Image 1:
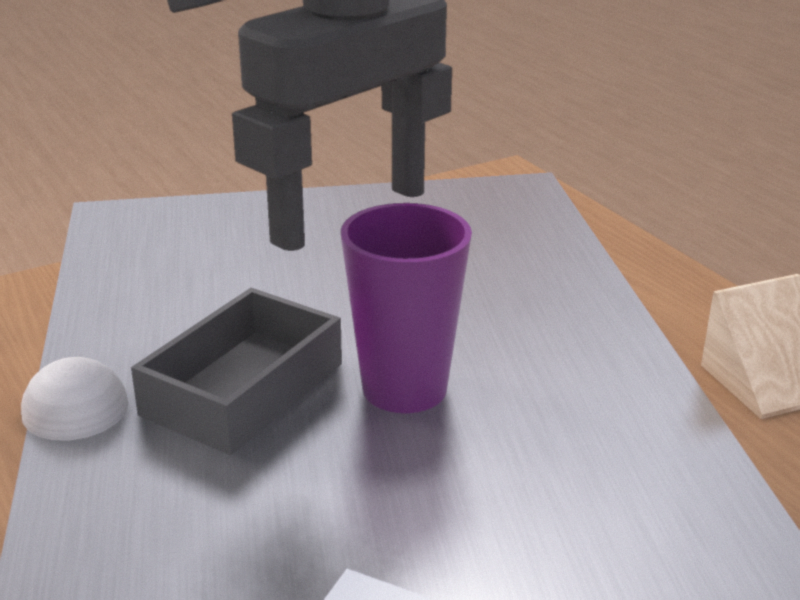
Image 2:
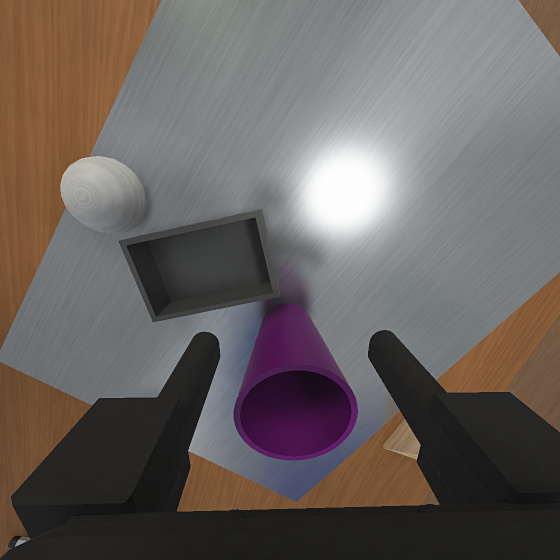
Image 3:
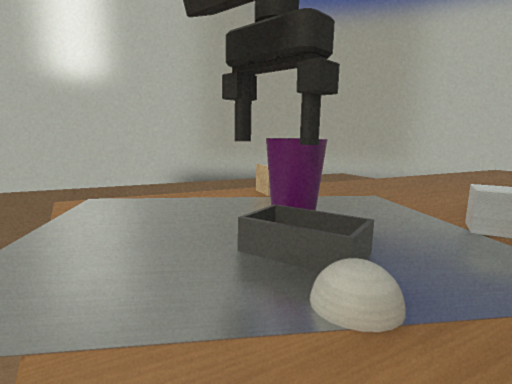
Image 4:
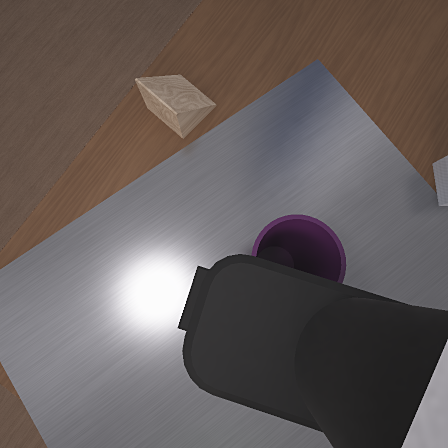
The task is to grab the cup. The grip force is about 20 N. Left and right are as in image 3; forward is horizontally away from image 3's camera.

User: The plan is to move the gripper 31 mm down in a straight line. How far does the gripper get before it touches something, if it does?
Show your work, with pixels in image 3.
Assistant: Path of the gripper's tip: (272, 142) to (272, 173)
Height above the table: 93 mm to 61 mm
Nothing is in the way.
Answer: All the way
